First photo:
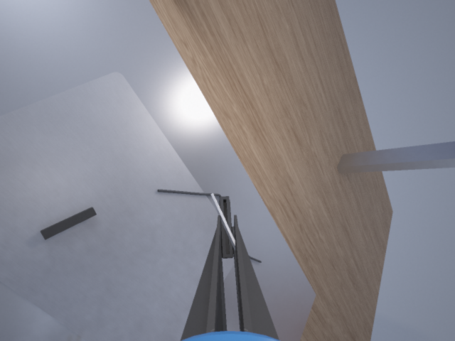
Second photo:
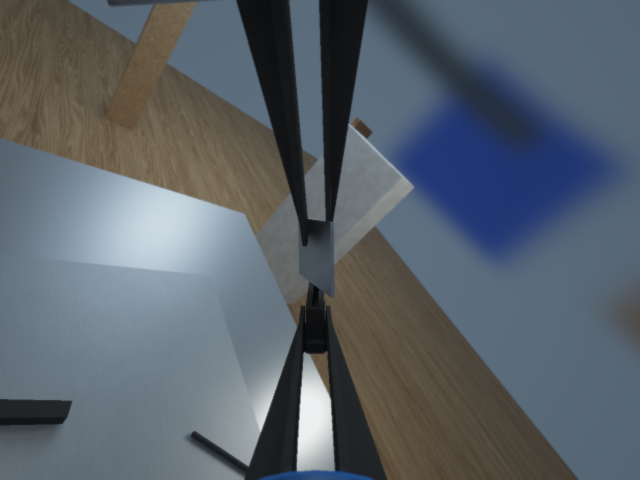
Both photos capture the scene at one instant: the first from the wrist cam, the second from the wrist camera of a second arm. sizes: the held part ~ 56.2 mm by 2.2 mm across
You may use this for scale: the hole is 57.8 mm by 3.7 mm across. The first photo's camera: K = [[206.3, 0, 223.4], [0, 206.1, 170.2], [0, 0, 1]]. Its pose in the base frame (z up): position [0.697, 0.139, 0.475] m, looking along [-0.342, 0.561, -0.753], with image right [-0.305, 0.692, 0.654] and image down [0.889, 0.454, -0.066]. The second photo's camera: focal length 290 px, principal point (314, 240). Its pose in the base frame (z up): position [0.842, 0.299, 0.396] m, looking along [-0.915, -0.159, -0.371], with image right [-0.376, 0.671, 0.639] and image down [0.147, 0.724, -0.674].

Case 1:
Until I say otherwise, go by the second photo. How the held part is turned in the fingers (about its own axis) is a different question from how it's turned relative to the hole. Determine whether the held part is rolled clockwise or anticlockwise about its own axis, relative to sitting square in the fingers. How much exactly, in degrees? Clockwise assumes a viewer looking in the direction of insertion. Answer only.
anticlockwise, 25 degrees

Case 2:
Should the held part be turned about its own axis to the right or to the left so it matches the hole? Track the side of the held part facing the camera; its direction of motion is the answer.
left
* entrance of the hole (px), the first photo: (226, 225)
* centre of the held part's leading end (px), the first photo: (225, 227)
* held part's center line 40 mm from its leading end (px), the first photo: (225, 222)
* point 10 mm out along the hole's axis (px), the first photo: (226, 224)
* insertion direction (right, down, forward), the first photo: [0.00, 0.36, 0.93]
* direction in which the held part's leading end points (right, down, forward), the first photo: [0.02, 0.38, 0.93]
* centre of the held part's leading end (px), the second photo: (314, 284)
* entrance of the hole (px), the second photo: (315, 289)
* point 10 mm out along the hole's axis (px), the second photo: (315, 275)
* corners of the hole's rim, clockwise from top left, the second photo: (314, 277), (319, 277), (318, 306), (311, 306)
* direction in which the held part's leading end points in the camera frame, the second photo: [0.01, 0.99, 0.14]
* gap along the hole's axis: 4.9 mm
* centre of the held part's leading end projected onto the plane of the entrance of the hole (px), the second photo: (314, 291)
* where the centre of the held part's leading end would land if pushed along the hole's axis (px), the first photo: (225, 228)
